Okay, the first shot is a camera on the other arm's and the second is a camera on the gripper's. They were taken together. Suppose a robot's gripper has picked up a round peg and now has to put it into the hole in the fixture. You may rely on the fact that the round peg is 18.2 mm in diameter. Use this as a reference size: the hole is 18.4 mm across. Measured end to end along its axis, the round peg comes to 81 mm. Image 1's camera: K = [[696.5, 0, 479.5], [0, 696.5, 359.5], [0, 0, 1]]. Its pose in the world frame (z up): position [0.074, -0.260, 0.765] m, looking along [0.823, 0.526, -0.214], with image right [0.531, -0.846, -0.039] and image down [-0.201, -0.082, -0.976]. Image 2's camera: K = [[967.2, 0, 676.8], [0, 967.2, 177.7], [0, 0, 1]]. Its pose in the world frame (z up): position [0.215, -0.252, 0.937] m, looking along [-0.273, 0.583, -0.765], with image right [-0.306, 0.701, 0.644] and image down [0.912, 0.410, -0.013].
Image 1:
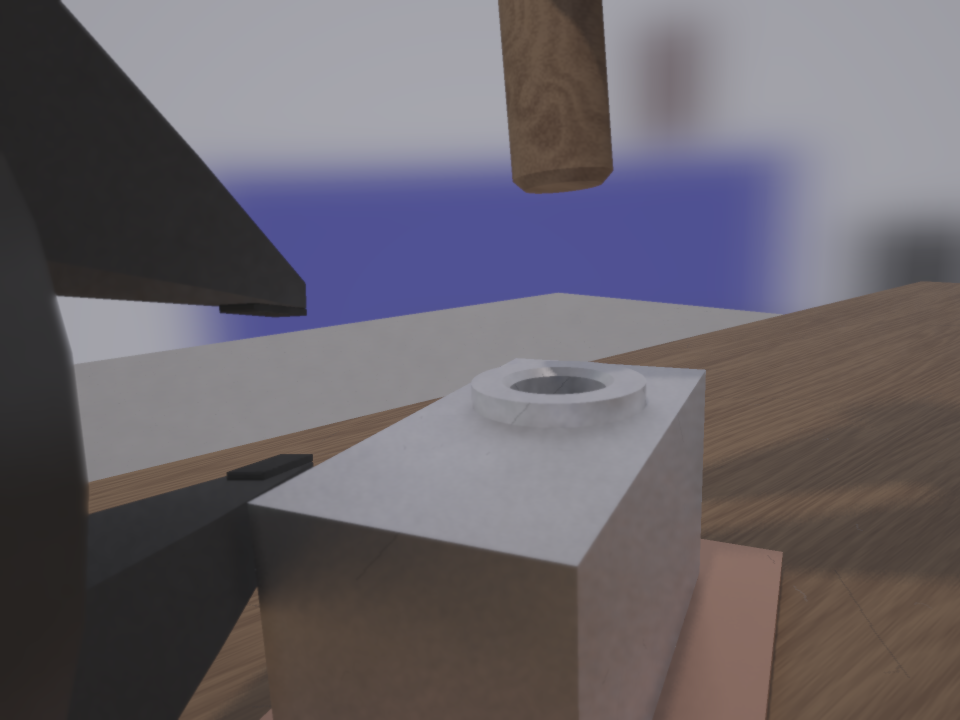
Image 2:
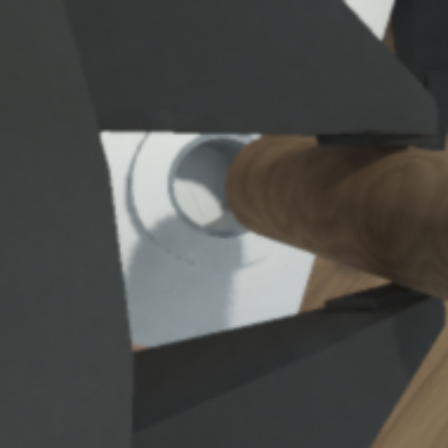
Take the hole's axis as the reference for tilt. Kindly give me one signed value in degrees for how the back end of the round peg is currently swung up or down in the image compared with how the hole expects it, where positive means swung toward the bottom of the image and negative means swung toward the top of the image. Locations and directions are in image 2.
+6°
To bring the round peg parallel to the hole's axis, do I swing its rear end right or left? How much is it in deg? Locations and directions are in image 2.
Left, 4°
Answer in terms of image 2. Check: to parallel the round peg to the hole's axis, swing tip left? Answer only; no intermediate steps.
No
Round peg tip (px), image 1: (563, 187)
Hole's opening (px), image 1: (557, 379)
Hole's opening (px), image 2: (226, 183)
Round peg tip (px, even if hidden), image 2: (277, 184)
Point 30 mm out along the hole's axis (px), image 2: (275, 182)
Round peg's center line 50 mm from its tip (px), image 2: (424, 218)
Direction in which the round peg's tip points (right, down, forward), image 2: [-0.69, -0.09, 0.72]
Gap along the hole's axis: 35.7 mm
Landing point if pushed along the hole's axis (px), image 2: (218, 186)
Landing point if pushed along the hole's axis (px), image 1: (565, 379)
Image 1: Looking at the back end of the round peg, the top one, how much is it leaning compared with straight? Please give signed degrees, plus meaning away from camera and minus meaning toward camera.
+6°
